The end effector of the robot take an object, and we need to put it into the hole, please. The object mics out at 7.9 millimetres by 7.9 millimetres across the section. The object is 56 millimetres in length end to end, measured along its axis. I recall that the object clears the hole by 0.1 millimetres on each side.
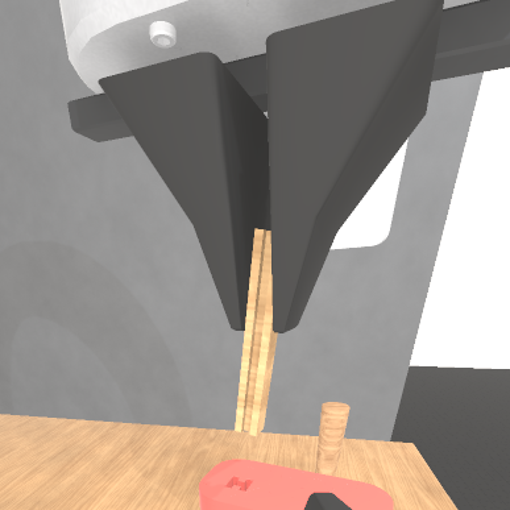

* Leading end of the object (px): (249, 429)
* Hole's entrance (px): (239, 483)
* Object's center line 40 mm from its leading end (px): (265, 302)
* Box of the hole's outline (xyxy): [224, 476, 253, 490]

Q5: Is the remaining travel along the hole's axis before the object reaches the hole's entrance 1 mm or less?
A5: No
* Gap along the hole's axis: 19.5 mm
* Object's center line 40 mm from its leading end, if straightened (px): (252, 301)
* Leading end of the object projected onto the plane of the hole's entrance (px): (248, 477)

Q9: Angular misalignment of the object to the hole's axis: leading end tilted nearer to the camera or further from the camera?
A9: Further

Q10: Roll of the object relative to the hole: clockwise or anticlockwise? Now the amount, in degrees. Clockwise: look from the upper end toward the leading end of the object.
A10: Can't tell exactly from this view: somewhere between 18° clockwise and 10° anticlockwise. I'd look again from closer, or from another side.

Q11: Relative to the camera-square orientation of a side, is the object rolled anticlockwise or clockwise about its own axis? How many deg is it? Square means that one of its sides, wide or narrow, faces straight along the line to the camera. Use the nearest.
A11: Unclear from this view: somewhere between 30° clockwise and 2° clockwise. I'd look again from closer, or from another side.

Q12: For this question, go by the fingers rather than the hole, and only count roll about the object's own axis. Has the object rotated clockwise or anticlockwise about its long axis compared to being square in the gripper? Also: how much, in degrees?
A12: Can't tell exactly from this view: probably between 11° clockwise and 17° anticlockwise. A closer look or another angle would help.

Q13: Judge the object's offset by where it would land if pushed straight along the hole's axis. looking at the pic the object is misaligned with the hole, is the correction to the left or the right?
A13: to the left

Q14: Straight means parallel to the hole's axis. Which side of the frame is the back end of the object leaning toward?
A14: Right

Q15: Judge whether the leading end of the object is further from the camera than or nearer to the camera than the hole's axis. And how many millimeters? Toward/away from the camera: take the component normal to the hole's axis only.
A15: Further, 4.1 mm
